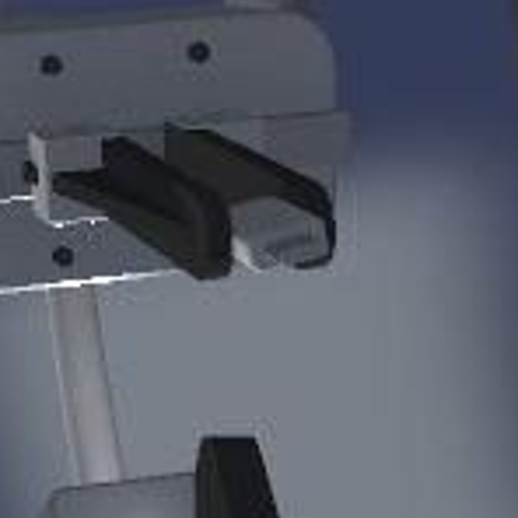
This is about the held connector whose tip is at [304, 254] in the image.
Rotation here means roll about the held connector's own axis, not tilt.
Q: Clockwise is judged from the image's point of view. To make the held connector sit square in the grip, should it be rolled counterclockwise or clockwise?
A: clockwise
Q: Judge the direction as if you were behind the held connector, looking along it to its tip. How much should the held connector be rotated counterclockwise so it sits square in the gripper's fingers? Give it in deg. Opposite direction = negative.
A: 10
